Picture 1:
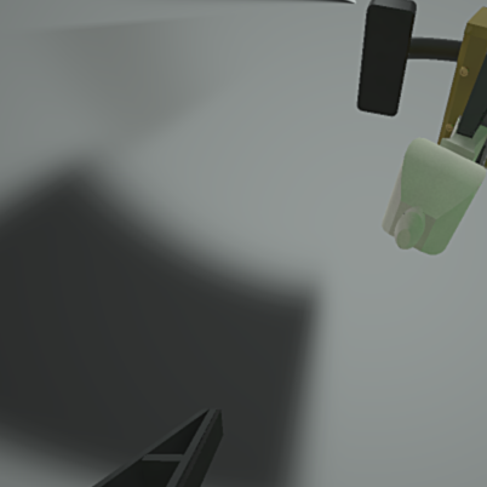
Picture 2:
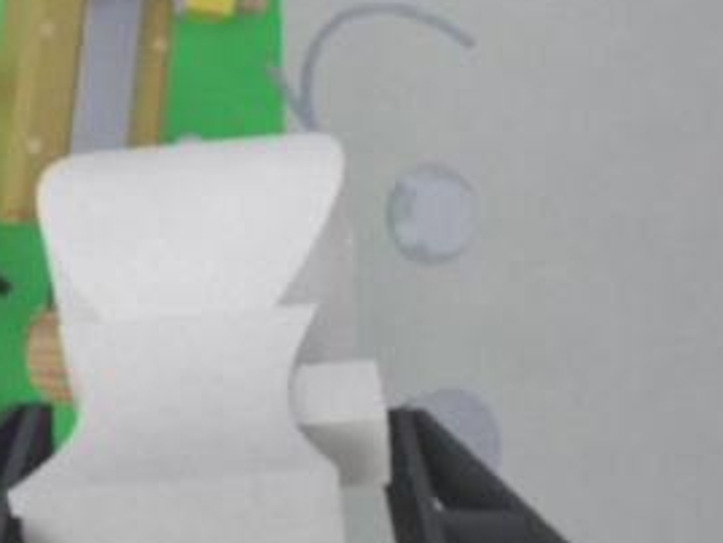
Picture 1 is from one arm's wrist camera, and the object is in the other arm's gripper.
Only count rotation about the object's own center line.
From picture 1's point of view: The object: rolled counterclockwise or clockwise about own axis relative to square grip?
clockwise
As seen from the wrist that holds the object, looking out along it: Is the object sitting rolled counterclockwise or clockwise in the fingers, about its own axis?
counterclockwise
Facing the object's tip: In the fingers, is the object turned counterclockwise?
no
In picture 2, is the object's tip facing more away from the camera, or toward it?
away
